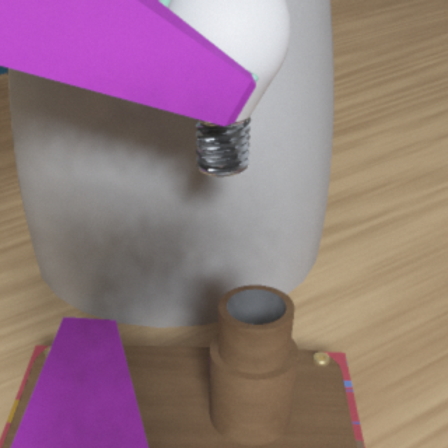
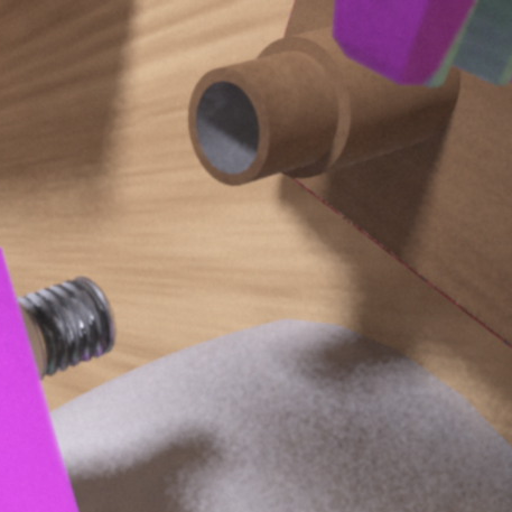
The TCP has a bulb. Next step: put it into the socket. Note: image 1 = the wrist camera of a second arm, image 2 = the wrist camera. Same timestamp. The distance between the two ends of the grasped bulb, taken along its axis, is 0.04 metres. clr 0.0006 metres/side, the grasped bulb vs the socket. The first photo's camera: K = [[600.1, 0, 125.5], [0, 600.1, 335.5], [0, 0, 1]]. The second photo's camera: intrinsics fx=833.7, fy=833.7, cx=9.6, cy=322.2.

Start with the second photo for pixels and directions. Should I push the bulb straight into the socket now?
No. Move the bulb 20 mm up in the image and 8 mm closer to the camera. Then push it straight in.
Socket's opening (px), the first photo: (256, 306)
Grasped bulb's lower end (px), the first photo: (222, 166)
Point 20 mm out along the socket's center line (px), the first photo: (261, 228)
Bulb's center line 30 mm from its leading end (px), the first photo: (224, 20)
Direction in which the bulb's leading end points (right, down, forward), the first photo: [0.09, 0.77, 0.64]
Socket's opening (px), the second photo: (226, 128)
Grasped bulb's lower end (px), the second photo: (94, 314)
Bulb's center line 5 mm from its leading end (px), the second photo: (64, 325)
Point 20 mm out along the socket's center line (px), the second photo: (110, 160)
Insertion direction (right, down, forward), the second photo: [0.87, -0.30, 0.39]
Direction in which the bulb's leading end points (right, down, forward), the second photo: [0.87, -0.30, 0.39]
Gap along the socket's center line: 25 mm
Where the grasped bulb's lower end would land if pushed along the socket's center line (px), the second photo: (229, 266)
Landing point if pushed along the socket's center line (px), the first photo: (221, 259)
